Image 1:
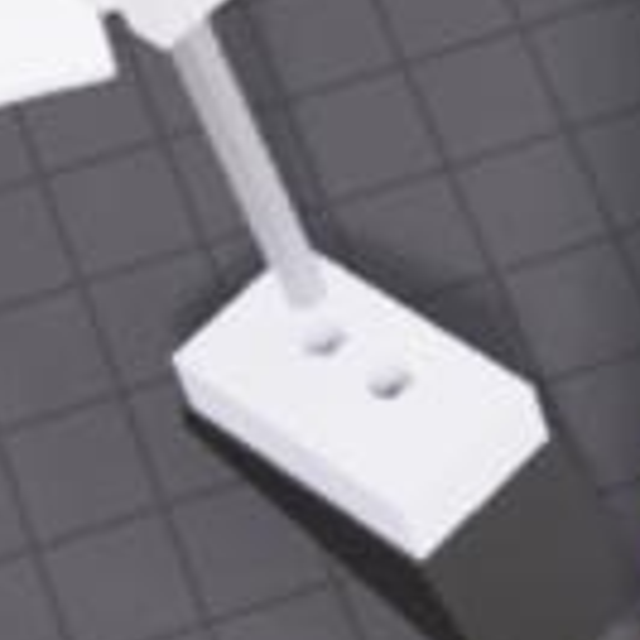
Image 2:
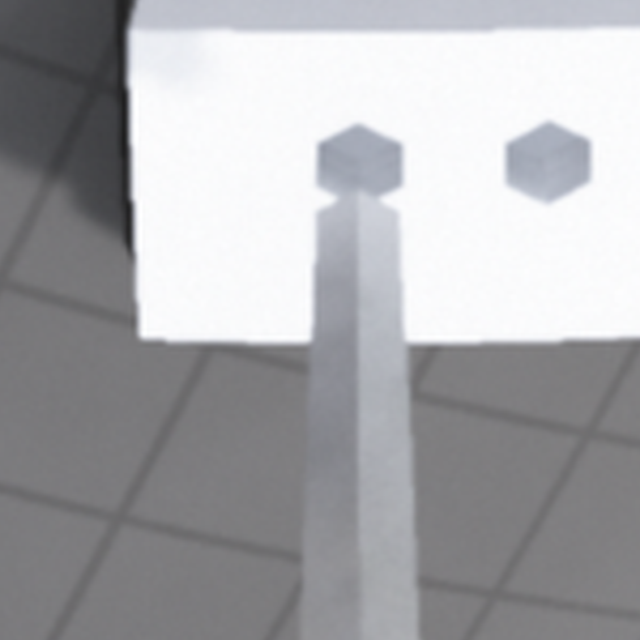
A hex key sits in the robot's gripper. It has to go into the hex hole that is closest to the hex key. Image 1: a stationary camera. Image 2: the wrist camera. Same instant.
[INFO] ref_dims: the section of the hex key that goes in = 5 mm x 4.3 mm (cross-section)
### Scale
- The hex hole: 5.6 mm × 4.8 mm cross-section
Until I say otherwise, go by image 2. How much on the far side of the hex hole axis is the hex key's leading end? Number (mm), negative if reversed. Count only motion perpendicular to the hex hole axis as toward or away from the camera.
0
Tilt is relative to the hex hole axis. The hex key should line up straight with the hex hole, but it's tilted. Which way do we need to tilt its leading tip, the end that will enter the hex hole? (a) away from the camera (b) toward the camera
a
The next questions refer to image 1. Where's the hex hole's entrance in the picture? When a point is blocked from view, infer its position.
x=323, y=338
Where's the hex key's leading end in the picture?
x=307, y=295
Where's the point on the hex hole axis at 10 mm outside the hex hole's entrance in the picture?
x=301, y=278
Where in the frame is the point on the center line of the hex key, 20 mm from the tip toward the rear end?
x=253, y=176
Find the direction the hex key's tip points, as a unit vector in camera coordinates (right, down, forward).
[0.27, 0.59, 0.76]
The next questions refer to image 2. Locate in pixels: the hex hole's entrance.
x=359, y=165
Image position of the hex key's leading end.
x=357, y=227
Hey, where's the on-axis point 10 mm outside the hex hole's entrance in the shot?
x=358, y=255
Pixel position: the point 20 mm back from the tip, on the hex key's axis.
x=358, y=467
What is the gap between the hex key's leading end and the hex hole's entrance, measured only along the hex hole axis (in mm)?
7
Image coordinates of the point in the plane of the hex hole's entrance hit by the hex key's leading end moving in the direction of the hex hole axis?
x=358, y=164
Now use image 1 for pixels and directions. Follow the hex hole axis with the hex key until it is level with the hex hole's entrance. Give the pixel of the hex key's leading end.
x=323, y=338
